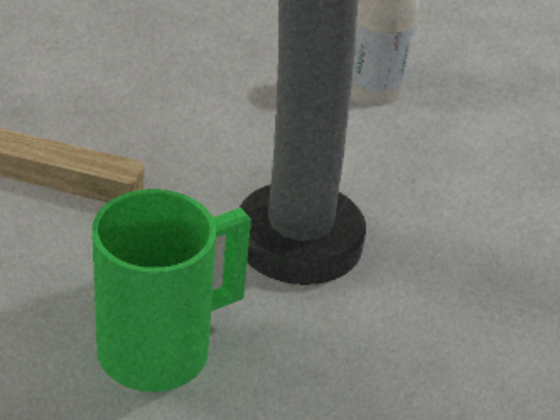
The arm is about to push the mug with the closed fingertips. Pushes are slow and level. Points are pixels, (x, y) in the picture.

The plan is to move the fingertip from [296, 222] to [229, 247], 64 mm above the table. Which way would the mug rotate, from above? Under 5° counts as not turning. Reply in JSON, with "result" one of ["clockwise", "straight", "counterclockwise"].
{"result": "straight"}
